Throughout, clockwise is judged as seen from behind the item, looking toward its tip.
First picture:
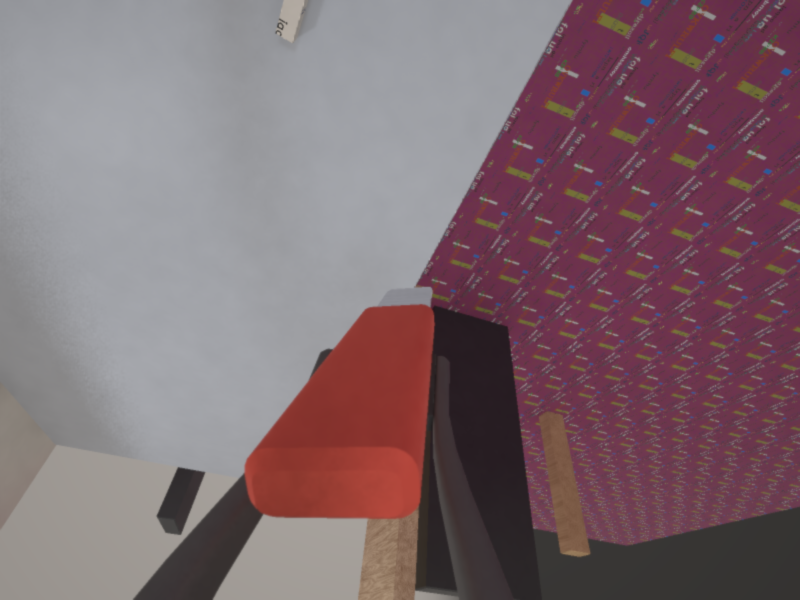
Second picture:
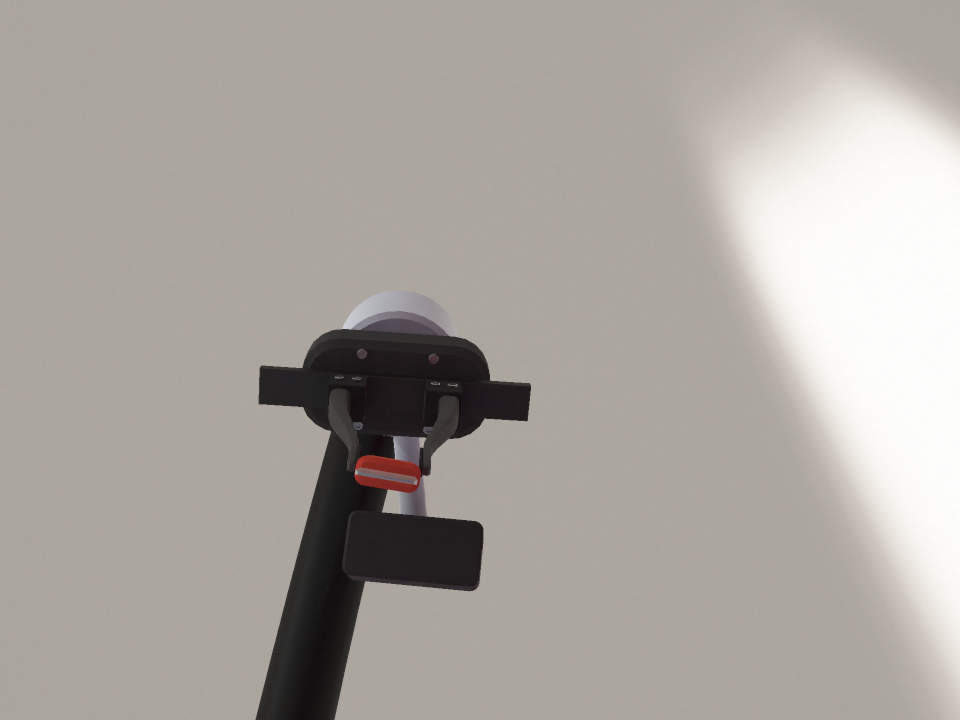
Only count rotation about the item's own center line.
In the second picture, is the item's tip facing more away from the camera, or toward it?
Toward

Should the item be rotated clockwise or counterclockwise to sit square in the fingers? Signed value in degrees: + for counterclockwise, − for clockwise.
-6

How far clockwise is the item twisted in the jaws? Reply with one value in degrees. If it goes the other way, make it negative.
-6
